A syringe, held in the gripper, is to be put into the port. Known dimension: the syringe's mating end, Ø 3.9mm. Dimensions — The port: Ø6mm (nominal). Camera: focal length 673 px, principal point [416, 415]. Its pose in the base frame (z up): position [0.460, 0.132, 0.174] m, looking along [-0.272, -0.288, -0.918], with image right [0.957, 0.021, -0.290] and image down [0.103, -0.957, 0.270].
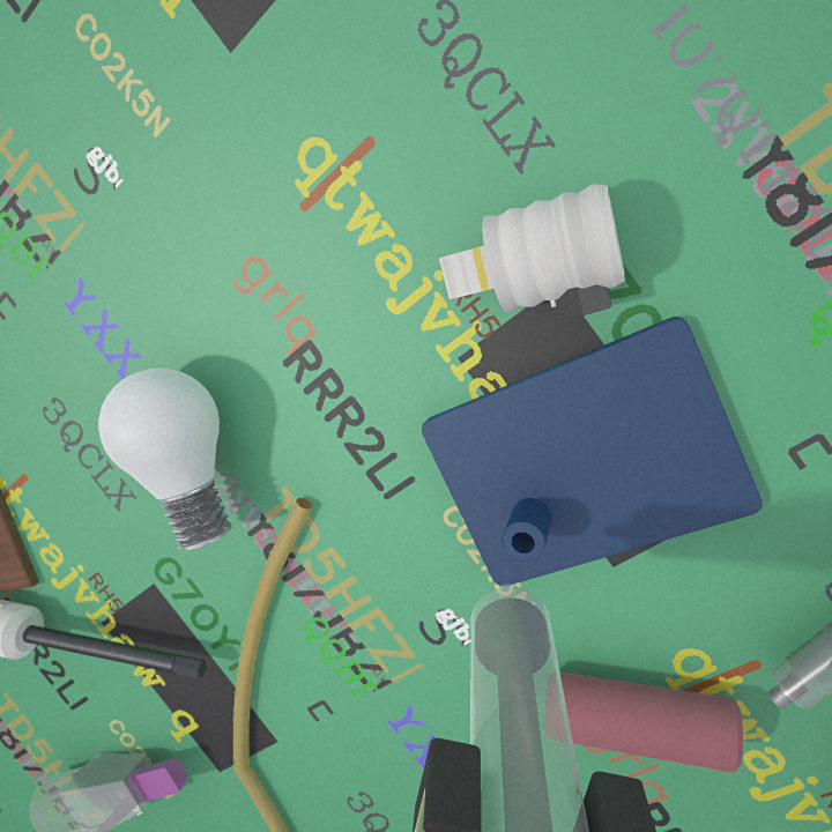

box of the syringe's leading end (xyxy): [500, 583, 514, 595]

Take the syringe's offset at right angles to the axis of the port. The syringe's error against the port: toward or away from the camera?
Away

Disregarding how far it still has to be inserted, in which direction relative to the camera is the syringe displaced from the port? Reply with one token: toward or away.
away
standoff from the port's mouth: 16.6 mm
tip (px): [507, 589]
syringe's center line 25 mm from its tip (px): [513, 660]

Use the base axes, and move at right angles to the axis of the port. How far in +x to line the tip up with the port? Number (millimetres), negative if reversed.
0.9

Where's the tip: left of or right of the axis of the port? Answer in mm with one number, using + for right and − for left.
-0.1

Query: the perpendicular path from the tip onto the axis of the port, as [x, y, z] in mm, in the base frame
[0.9, 3.9, 0.0]
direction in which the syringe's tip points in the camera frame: [0.08, -0.30, 0.95]

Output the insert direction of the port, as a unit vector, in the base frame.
[0.00, 0.00, -1.00]
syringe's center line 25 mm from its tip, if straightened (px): [486, 654]

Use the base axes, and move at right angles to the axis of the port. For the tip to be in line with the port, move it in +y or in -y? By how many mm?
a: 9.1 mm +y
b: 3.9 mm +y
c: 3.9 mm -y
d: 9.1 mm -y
b
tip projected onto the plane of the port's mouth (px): [518, 556]
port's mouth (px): [522, 542]

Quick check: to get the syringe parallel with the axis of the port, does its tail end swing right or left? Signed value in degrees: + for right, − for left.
-12

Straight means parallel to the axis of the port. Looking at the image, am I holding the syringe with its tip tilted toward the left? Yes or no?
Yes

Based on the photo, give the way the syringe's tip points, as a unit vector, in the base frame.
[-0.21, 0.02, -0.98]
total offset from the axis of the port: 4.0 mm
